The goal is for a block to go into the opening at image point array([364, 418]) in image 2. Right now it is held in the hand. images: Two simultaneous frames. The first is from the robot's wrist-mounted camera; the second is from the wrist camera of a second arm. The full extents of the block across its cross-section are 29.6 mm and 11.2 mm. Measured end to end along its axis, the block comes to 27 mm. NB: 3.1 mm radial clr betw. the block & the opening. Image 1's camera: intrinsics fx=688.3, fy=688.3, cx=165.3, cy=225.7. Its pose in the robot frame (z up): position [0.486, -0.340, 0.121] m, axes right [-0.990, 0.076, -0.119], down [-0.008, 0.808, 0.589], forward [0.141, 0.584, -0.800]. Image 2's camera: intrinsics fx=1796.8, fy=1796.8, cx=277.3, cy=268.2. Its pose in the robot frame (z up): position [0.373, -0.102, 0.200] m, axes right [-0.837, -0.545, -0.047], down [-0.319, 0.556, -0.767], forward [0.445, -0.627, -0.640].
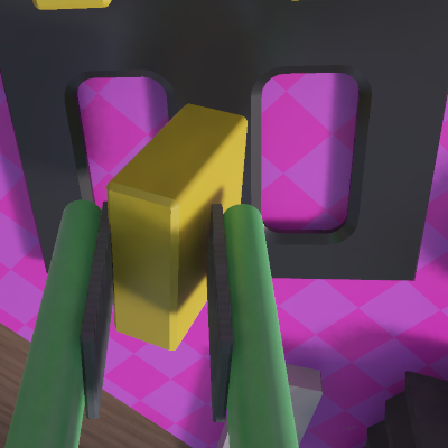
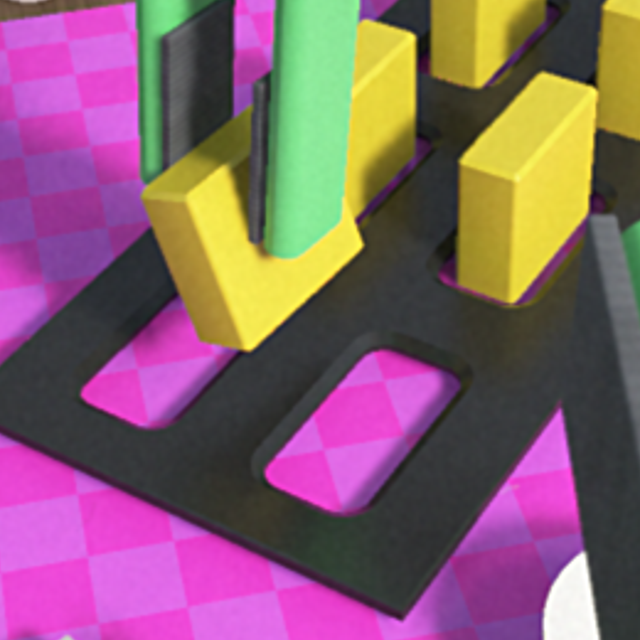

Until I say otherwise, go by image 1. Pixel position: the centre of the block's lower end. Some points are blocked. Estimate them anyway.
(213, 182)

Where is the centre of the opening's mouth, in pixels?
(307, 163)

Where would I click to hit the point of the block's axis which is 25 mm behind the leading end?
(148, 266)

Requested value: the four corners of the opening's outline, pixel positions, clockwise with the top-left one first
(261, 77), (362, 75), (346, 237), (260, 236)

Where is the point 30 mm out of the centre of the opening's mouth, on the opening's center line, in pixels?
(315, 260)

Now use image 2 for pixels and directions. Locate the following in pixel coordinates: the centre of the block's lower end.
(283, 296)

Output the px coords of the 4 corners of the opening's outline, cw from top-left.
(375, 332), (470, 369), (352, 514), (253, 470)

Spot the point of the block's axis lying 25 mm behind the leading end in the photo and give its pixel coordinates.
(231, 157)

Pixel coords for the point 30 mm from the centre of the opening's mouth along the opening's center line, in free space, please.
(361, 269)

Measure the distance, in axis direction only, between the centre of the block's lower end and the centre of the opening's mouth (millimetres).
14.2 mm

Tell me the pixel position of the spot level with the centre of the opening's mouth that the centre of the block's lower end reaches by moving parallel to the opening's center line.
(287, 363)

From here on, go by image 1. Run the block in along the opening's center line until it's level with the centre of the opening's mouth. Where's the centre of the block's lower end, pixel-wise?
(217, 143)

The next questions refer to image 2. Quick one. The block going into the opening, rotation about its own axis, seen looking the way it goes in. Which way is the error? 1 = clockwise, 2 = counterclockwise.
1

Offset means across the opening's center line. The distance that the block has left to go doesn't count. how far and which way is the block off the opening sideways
11.7 mm left

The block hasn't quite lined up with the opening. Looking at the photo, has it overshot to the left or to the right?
It has overshot to the left.

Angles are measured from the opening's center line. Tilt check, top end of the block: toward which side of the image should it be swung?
Right

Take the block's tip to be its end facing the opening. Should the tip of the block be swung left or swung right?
It should be swung left.

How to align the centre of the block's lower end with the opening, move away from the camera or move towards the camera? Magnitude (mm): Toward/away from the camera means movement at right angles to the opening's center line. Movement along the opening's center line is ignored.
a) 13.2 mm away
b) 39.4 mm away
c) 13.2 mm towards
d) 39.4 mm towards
c

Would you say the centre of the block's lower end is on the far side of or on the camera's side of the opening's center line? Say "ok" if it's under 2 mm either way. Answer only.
Far side

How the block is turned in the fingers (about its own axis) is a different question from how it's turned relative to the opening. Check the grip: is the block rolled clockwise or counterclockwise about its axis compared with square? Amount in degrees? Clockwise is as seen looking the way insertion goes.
Counterclockwise, 1°

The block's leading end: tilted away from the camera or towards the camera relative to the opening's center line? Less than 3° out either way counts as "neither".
Towards

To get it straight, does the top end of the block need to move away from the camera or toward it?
Toward

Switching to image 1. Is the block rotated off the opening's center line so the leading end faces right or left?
Right

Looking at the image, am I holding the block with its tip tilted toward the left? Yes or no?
No
